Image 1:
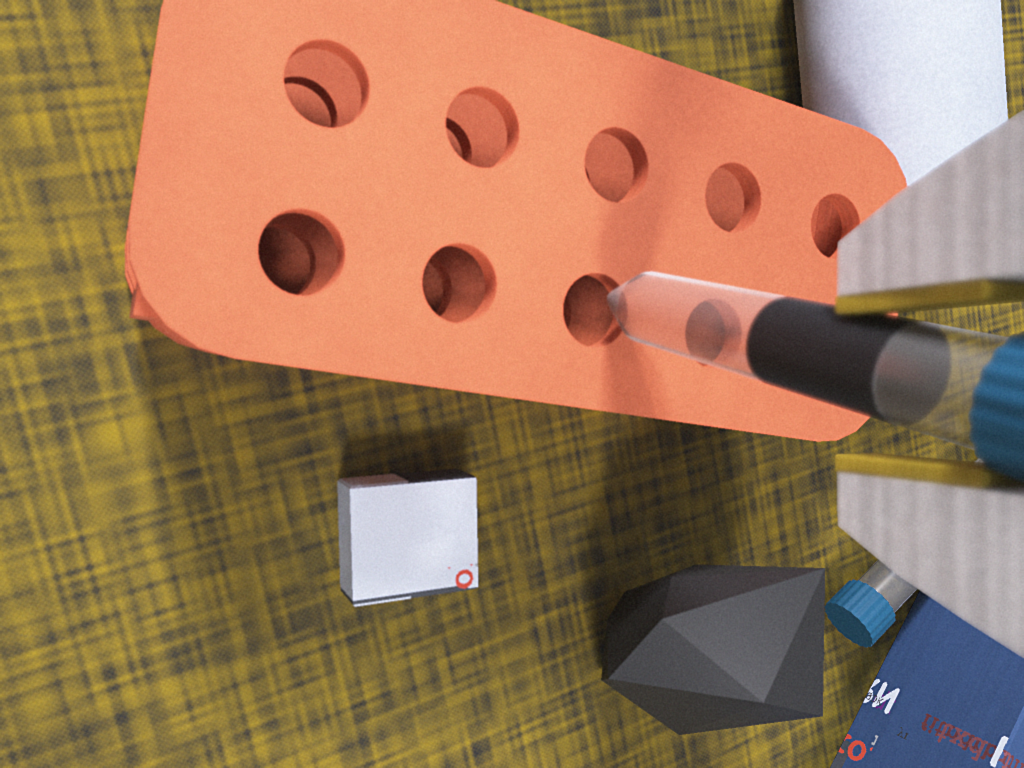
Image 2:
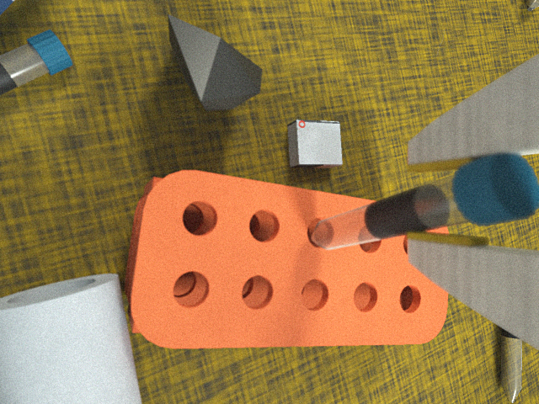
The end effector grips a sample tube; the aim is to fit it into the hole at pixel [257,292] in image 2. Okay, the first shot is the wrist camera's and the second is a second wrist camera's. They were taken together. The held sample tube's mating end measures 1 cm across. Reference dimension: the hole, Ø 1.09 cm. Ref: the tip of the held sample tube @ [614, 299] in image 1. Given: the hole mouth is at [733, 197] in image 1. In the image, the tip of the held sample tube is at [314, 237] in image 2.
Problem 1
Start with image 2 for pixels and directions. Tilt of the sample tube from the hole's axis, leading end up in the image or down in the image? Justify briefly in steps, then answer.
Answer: Leading end at [314, 237]
50 mm back along its center line: [420, 209]
If it were straight, that would be at [427, 245]
The difference has a component of 33.2 px up in the image
At about 4.35 px/mm, that's 33.2 / 4.35 = 7.6 mm
Its rear end leans asin(7.6 / 50) = 9° that way, so its leading end points down in the image
Final answer: Down
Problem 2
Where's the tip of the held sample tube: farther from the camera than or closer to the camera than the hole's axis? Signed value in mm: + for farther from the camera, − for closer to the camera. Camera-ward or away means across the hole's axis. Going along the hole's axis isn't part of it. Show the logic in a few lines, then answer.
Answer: Image 2: leading end at [314, 237], hole at [257, 292]
Image 1: leading end at [614, 299], hole at [733, 197]
Let g be the gap along the axis, d the offset away from image 2's camera, and s the offset downward in image 2
s ≈ -21.6 mm
In image 2 it looks 10.7 mm out along the axis: 0.41 g + 0.89 d + 0.19 s = 10.7
In image 1 it looks -19.1 mm out along the axis: 0.63 g - 0.68 d + 0.38 s = -19.1
Solving: g = 0.4 mm, d = 16.4 mm
Final answer: 16.4
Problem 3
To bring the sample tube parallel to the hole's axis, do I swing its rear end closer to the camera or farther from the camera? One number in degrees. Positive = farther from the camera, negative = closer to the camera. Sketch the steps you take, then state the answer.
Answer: Leading end at [314, 237]
50 mm back along its center line: [420, 209]
If it were straight, that would be at [427, 245]
The difference has a component of 10.4 px closer to the camera
At about 3.4 px/mm, that's 10.4 / 3.4 = 3.1 mm
Its rear end leans asin(3.1 / 50) = 4° that way, so its leading end points farther from the camera
Final answer: 4
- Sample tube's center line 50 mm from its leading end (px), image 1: [882, 366]
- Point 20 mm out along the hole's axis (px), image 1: [827, 177]
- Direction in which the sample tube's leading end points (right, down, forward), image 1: [-0.42, -0.22, 0.88]
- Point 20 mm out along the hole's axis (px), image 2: [284, 304]
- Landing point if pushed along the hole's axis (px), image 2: [313, 237]
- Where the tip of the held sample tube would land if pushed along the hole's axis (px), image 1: [612, 299]
